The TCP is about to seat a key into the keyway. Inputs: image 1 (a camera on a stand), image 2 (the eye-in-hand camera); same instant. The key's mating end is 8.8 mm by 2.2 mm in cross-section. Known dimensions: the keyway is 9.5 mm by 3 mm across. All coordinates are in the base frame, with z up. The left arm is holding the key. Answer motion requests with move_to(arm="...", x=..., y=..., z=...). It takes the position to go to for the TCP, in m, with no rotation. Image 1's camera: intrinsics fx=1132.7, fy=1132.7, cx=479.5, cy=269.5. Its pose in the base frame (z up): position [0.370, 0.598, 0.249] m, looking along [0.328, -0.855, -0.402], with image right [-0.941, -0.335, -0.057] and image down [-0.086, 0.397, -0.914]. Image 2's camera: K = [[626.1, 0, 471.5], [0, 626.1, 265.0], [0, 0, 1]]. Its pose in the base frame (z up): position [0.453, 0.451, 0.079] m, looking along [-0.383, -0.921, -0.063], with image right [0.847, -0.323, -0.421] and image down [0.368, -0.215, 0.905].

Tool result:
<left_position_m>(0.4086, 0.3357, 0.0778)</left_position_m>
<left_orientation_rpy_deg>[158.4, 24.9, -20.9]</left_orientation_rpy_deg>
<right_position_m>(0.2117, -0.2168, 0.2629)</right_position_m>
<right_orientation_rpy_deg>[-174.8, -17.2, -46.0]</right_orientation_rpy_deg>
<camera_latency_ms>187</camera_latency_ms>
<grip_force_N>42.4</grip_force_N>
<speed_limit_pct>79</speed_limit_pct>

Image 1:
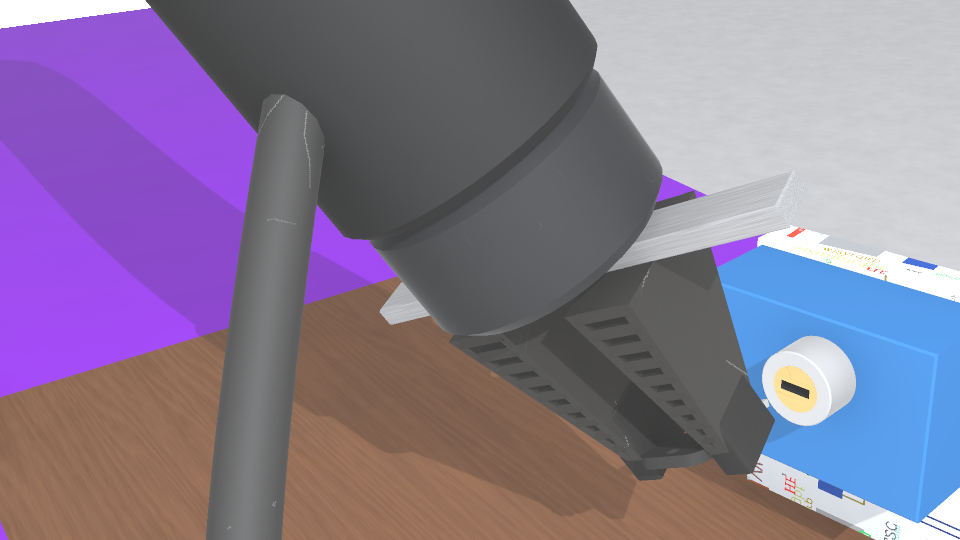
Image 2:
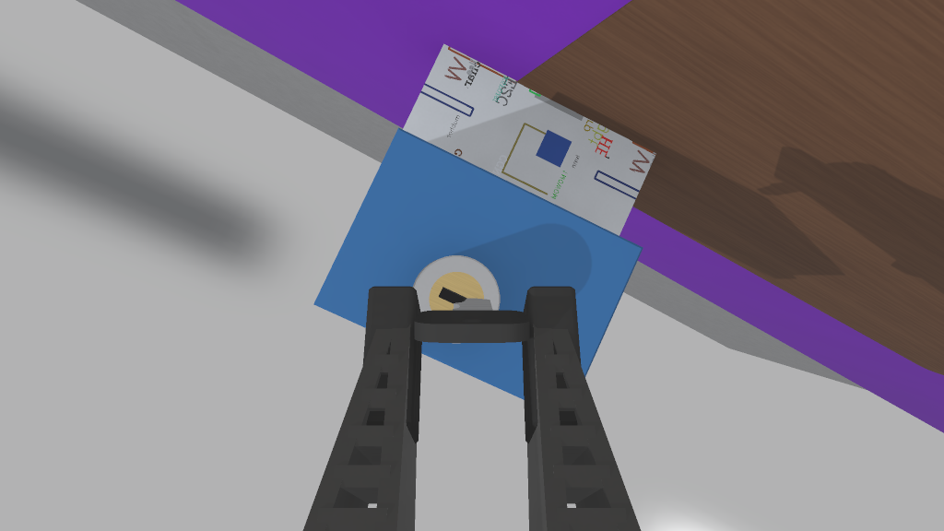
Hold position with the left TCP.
move_to(arm="left", x=0.4086, y=0.3357, z=0.0778)
